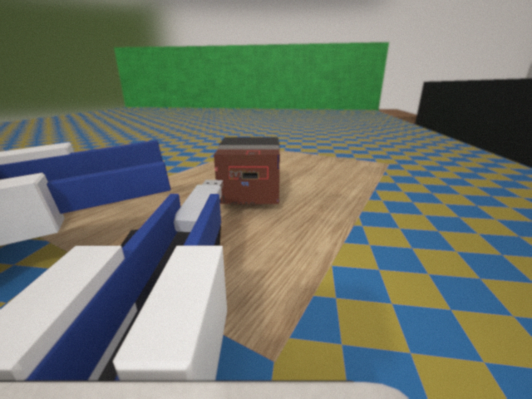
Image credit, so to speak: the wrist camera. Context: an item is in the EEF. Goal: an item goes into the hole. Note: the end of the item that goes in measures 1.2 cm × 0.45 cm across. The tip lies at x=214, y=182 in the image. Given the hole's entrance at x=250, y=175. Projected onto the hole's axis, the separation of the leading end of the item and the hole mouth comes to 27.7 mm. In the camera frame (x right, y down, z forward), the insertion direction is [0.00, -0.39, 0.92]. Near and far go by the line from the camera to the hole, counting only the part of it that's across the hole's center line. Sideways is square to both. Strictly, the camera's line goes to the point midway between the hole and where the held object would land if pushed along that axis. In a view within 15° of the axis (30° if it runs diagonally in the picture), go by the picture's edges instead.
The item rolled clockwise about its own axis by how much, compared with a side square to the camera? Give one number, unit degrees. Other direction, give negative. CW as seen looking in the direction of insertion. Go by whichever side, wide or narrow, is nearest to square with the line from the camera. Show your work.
Across its tip, its midline runs from x=205, y=182 to x=223, y=183
Square to the camera, that would run from x=206, y=178 to x=221, y=187
So it's rolled about 34° counterclockwise
=> -34
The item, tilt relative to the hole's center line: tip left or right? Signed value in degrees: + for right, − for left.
+3
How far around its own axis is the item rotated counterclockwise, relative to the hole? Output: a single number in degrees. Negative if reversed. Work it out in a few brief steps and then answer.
Across its tip, its midline runs from x=205, y=182 to x=223, y=183
Matched to the hole, that would run from x=205, y=182 to x=223, y=183
So it's rolled about 0°
=> 0
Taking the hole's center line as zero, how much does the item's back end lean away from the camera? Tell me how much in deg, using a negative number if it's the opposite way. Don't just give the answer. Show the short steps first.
Tip at x=214, y=182
50 mm back along its center line: x=189, y=222
If it were straight, that would be at x=197, y=215
The difference has a component of 10.6 px away from the camera
At about 1.68 px/mm, that's 10.6 / 1.68 = 6.3 mm
Its back end leans asin(6.3 / 50) = 7° that way, so its tip points toward the camera
=> +7
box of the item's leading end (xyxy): [205, 179, 223, 186]
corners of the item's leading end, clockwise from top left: x=205, y=179, x=222, y=180, x=223, y=186, x=206, y=185
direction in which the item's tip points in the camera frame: [0.10, -0.48, 0.87]
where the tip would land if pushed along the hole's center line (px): x=220, y=171
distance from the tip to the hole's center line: 23.4 mm
